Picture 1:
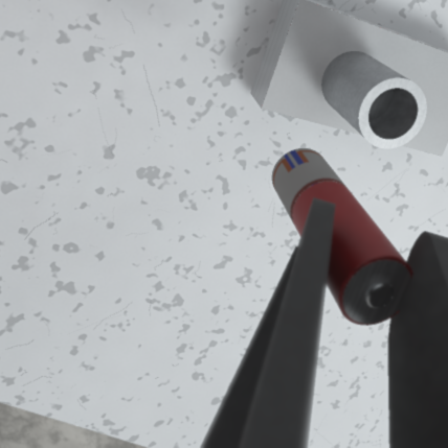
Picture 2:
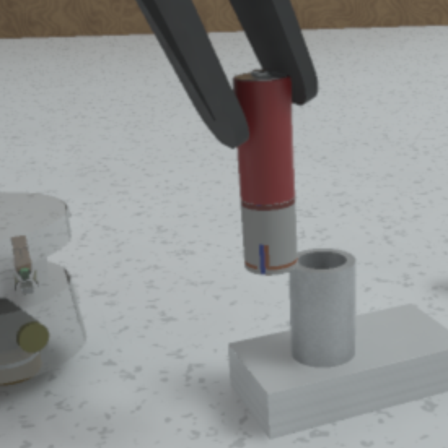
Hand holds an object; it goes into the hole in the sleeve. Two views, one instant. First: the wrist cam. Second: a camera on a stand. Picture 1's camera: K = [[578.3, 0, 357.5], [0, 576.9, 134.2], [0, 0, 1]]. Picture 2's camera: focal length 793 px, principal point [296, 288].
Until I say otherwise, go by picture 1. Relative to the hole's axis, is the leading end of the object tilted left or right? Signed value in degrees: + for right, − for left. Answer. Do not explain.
+1

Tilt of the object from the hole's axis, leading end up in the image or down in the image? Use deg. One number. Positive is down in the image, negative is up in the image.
0

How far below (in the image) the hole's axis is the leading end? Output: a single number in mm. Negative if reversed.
+9
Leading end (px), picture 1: [299, 174]
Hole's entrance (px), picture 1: [393, 114]
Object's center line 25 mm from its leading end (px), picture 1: [331, 222]
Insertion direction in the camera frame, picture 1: [-0.37, -0.35, 0.86]
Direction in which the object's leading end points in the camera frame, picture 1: [-0.36, -0.35, 0.87]
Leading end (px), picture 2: [271, 266]
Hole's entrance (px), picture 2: [322, 260]
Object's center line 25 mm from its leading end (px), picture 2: [266, 175]
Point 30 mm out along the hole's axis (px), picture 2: [320, 163]
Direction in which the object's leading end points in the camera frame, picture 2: [0.03, 0.91, 0.41]
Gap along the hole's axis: 10 mm
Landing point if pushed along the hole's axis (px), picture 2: [272, 298]
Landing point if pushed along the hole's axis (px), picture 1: [289, 159]
